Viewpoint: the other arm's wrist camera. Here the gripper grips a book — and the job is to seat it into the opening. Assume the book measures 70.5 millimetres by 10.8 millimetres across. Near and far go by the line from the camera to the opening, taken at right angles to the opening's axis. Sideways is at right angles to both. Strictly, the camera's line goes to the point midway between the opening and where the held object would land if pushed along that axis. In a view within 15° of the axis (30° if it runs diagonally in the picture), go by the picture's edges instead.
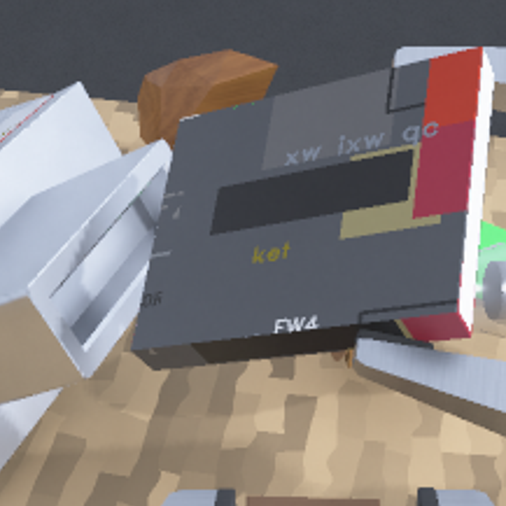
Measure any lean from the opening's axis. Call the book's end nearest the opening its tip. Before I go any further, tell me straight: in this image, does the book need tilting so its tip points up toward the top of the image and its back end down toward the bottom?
No
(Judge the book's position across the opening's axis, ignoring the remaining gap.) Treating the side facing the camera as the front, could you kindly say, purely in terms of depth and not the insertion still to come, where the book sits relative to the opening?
In front of it
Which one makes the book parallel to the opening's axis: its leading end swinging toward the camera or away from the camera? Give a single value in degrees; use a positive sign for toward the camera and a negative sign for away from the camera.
-1
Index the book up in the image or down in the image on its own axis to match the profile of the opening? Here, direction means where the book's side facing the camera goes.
up
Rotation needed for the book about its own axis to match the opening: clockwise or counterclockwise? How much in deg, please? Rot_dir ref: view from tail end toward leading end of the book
28° clockwise
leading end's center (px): (166, 241)
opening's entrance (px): (129, 249)
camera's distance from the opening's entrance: 29.1 cm
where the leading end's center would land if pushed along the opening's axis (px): (123, 257)
